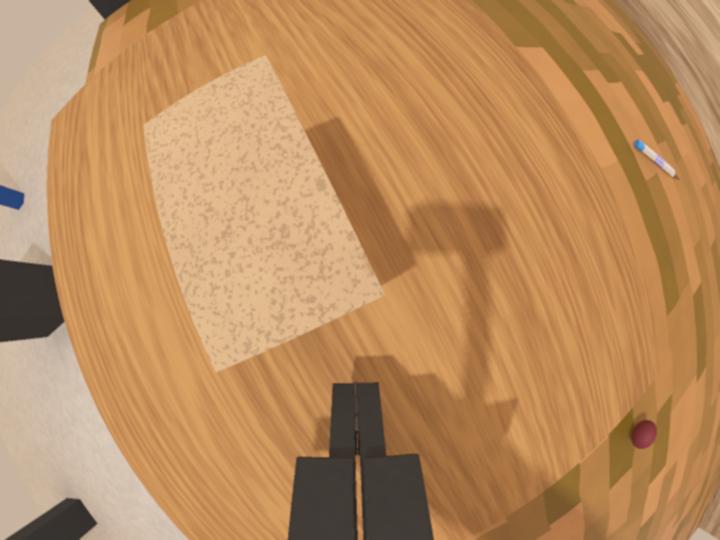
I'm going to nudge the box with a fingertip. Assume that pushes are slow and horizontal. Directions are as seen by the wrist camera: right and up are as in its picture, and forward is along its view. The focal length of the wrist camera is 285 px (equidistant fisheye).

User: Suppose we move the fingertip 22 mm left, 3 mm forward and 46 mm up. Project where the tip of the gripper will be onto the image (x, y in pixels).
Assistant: (306, 299)

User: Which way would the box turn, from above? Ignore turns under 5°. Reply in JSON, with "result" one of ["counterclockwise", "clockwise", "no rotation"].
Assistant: {"result": "no rotation"}
